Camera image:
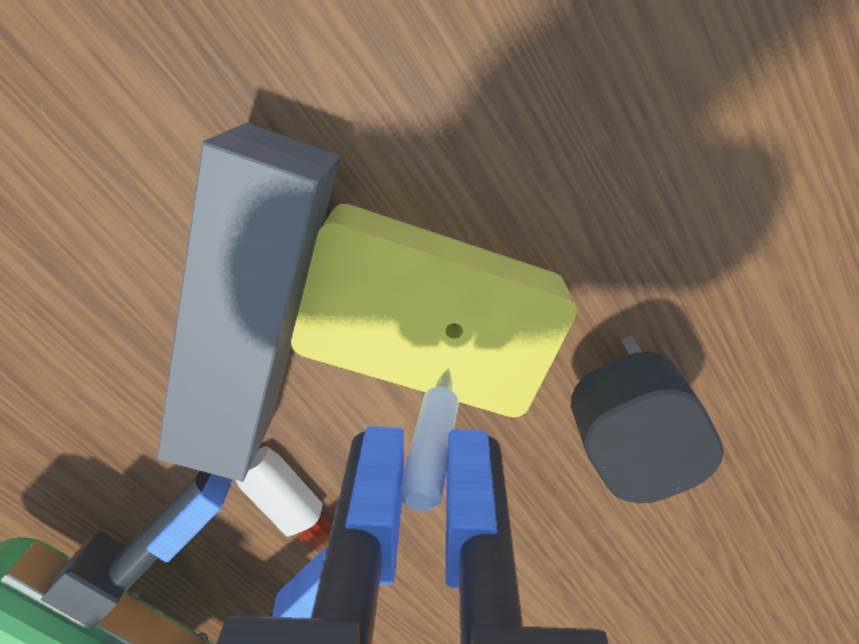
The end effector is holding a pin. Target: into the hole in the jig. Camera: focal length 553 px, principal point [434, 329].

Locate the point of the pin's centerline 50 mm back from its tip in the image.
[420, 494]

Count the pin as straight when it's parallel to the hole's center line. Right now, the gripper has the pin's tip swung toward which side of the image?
Right

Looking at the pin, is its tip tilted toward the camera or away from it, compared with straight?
toward

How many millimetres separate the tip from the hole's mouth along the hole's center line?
11.9 mm

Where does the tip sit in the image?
[448, 369]

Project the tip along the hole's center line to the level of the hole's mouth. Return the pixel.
[448, 349]

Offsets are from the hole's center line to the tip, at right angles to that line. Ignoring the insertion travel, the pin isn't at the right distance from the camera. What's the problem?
It's too far from the camera.

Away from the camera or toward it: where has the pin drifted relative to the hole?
Away from it

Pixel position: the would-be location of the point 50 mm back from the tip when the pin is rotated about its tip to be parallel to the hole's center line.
[448, 486]

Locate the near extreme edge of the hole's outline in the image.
[454, 323]

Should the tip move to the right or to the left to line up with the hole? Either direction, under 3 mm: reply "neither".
neither

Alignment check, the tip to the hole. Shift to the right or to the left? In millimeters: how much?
right, 2.0 mm

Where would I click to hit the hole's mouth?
[454, 331]

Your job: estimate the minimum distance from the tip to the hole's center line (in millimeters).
7.0 mm
